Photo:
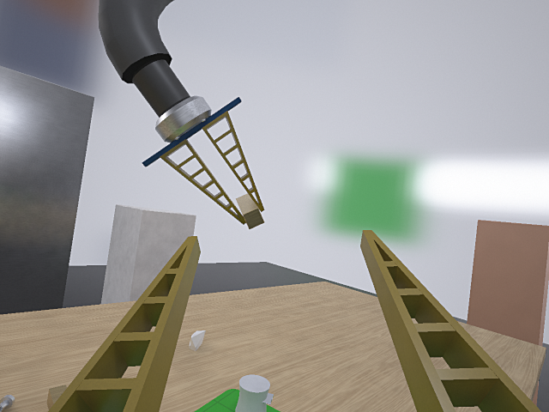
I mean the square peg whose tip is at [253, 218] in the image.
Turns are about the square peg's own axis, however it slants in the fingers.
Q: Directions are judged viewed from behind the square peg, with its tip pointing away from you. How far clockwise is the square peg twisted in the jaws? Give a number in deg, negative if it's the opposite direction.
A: -11
